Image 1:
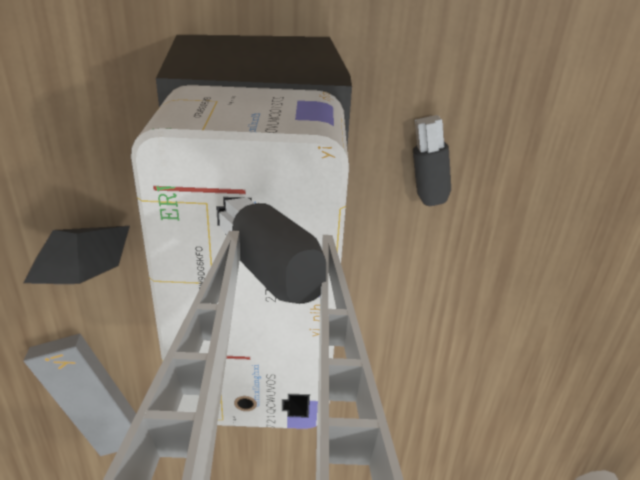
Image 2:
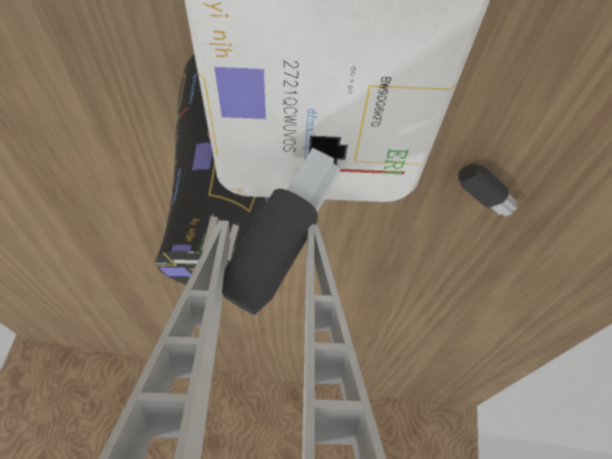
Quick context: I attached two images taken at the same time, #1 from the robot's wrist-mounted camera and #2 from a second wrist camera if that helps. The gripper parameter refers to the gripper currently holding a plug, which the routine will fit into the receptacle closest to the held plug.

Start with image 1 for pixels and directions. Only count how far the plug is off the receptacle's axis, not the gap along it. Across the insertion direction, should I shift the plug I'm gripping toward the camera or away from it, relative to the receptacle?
I should shift it away from the camera.

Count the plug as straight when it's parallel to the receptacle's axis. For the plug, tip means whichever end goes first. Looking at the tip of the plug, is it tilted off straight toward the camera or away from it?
Away

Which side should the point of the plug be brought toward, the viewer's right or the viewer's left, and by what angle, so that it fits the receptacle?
The viewer's right, 23.5°

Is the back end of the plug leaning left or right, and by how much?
Right, 23.5°

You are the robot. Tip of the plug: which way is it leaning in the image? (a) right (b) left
b
